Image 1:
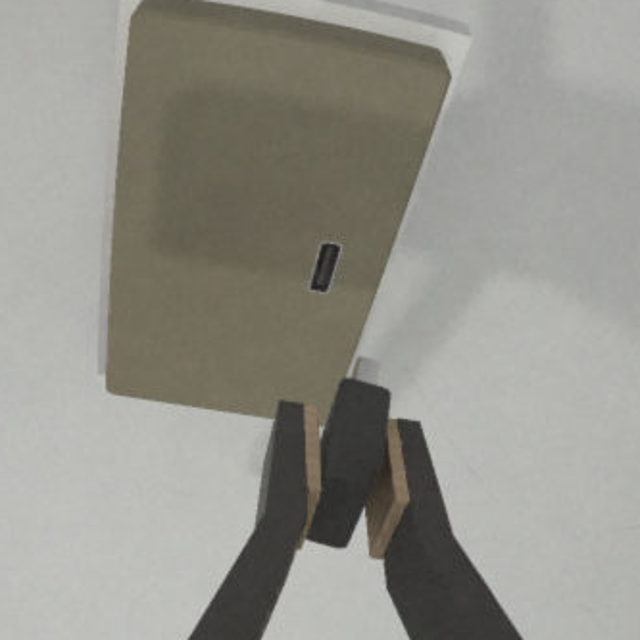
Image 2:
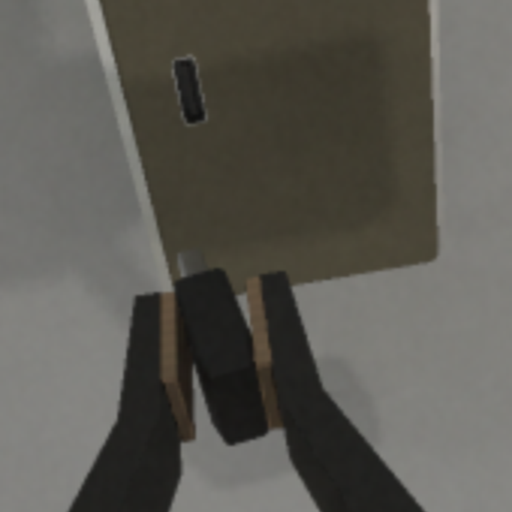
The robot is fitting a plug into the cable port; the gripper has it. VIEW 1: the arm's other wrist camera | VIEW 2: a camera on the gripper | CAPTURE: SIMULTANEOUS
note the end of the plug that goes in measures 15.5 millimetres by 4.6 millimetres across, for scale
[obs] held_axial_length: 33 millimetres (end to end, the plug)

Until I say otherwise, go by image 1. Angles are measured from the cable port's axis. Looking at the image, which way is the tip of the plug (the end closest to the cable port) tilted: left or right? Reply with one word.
right
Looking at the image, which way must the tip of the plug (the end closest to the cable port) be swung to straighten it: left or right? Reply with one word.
left
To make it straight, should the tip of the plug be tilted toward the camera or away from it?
The tip should be tilted 8.2° toward the camera.
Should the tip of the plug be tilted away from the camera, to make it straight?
No
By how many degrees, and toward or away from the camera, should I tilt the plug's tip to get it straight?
8.2 degrees, toward the camera.
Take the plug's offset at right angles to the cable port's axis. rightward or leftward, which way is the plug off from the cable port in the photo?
rightward
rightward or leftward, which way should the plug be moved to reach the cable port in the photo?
leftward
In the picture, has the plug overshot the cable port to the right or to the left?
It has overshot to the right.
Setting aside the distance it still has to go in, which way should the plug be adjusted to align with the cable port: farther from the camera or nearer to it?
Farther
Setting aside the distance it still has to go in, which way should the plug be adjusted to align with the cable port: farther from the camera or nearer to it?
Farther
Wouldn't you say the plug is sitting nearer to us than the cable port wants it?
Yes
